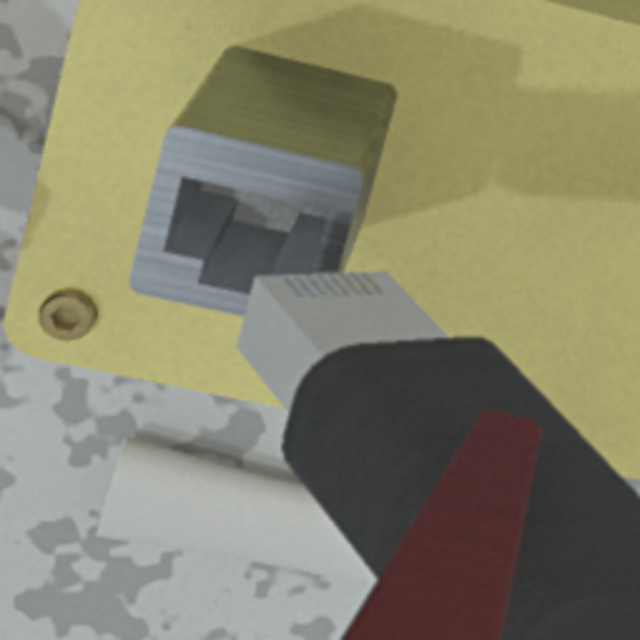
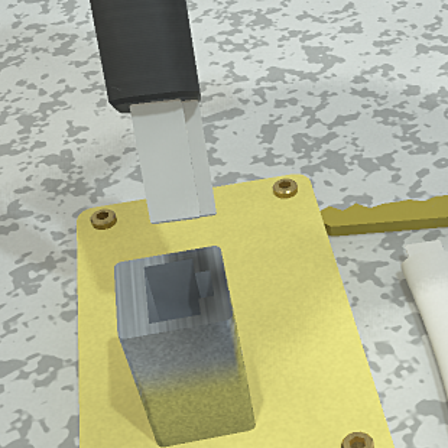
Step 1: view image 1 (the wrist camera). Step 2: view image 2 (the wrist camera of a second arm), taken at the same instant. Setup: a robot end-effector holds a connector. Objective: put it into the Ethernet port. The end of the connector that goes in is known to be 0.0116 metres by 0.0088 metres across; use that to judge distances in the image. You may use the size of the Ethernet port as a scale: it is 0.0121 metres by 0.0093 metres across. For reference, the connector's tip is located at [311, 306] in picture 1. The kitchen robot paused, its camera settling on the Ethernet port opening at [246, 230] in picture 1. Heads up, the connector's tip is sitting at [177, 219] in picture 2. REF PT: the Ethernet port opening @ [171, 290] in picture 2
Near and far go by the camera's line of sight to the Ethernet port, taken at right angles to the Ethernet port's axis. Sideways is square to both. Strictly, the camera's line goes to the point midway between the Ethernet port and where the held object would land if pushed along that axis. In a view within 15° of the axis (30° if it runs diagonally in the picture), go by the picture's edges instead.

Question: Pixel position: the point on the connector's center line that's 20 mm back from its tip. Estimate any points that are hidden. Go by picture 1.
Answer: [421, 434]
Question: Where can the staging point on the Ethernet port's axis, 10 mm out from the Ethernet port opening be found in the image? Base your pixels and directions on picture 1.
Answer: [222, 276]
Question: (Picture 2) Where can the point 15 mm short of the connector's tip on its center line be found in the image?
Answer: [157, 105]
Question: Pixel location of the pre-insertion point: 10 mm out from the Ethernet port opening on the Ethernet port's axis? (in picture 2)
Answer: [155, 232]
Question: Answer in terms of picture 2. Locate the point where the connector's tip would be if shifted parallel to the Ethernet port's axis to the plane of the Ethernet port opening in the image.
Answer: [186, 255]
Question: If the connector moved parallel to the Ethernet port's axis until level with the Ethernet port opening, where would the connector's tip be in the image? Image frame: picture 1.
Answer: [323, 277]
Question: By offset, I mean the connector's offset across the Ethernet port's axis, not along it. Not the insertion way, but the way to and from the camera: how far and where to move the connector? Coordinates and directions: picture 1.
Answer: 1.5 mm closer to the camera
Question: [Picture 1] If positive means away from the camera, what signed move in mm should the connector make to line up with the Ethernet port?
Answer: -1.5 mm
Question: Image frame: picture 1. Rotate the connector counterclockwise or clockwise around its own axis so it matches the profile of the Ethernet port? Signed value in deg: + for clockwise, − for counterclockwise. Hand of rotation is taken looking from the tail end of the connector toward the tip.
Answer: 0
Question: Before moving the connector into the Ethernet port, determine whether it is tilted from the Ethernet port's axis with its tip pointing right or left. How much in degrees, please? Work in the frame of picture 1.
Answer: 34 deg left
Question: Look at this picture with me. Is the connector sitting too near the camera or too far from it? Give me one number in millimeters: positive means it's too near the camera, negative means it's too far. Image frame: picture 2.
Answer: -6.8 mm
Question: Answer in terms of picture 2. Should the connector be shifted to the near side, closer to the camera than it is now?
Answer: Yes
